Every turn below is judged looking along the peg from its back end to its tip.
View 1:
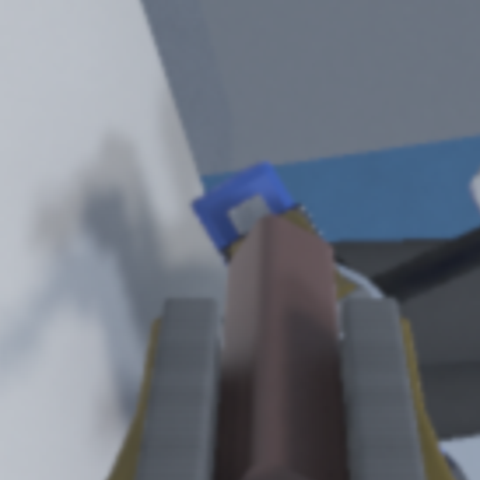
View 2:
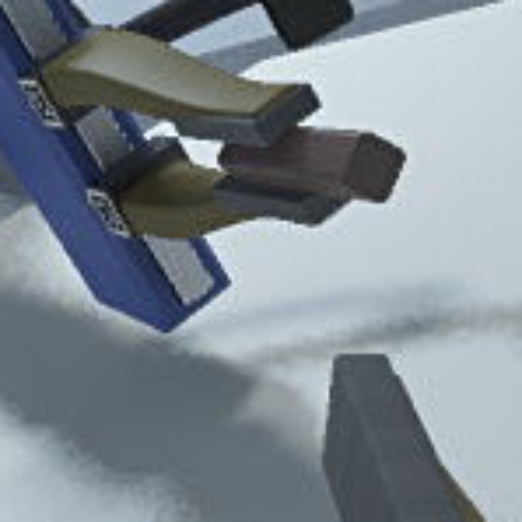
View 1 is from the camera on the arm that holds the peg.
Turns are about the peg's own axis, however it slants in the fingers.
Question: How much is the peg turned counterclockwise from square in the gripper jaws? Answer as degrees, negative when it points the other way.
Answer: -31
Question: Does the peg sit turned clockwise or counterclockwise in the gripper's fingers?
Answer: Clockwise
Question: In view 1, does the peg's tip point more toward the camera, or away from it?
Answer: Away
